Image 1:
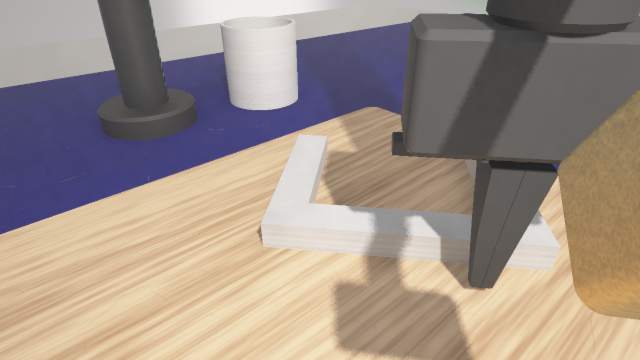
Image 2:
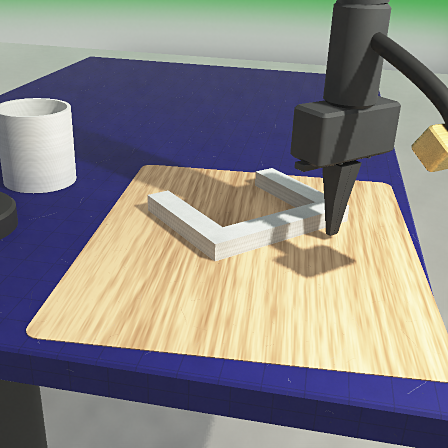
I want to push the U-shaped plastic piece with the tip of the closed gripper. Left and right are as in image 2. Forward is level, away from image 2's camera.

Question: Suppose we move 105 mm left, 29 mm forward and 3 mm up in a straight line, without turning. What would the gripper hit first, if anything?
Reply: The U-shaped plastic piece
